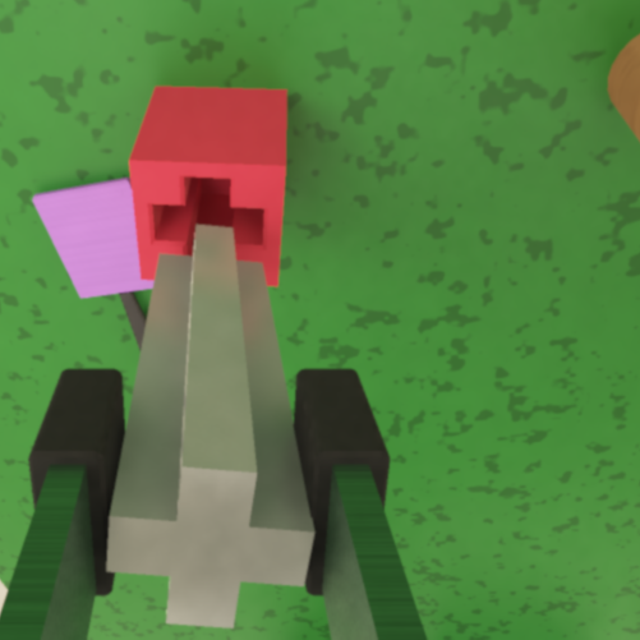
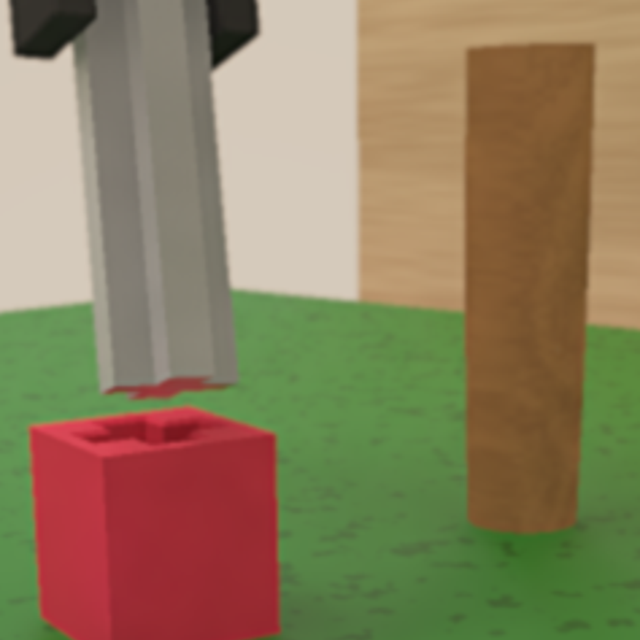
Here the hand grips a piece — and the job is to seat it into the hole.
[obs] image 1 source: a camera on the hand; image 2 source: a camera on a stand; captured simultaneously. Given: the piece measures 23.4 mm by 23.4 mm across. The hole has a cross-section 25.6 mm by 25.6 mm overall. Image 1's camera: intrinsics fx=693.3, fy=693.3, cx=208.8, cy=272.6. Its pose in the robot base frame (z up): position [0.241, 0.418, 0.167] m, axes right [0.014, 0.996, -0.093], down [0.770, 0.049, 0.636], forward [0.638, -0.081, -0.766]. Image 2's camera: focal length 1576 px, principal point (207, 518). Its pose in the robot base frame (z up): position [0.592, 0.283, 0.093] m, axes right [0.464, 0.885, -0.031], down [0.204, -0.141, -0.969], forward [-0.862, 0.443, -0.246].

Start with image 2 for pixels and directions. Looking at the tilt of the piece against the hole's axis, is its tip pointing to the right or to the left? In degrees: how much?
right, 3°
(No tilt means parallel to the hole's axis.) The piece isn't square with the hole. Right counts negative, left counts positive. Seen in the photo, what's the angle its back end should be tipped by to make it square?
-3°
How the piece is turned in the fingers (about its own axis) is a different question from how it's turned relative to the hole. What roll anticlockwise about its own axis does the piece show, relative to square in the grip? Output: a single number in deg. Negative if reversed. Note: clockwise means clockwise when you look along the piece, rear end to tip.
-6
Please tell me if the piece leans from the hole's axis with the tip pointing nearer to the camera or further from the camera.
nearer
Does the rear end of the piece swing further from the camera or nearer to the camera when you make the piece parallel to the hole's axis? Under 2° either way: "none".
nearer
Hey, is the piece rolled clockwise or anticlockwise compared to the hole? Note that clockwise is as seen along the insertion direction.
clockwise
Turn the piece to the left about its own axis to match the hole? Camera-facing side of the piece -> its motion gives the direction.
no
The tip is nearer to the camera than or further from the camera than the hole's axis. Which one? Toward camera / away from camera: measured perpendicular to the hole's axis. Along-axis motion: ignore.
nearer
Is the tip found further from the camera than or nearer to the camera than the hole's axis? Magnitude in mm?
nearer, 6.0 mm
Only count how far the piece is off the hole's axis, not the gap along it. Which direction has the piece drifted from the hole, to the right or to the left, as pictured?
It has drifted to the right.
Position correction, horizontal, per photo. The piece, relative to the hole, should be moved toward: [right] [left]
Left
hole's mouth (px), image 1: (207, 227)
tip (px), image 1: (209, 274)
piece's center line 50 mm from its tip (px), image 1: (209, 392)
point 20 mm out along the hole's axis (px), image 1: (198, 283)
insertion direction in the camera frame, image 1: [0.09, -0.64, 0.77]
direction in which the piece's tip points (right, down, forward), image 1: [0.00, -0.38, 0.93]
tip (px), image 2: (169, 388)
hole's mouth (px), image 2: (149, 429)
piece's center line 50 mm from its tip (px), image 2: (146, 114)
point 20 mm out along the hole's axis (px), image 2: (144, 320)
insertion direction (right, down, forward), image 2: [0.03, 0.97, 0.25]
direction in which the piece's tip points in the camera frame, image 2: [0.09, 0.99, -0.06]
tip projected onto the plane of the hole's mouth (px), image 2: (171, 435)
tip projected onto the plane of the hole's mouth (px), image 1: (212, 251)
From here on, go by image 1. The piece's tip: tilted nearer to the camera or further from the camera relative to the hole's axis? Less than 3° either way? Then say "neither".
further
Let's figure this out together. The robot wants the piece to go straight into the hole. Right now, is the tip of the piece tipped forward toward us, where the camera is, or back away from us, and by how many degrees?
Back away from us, 18 degrees.
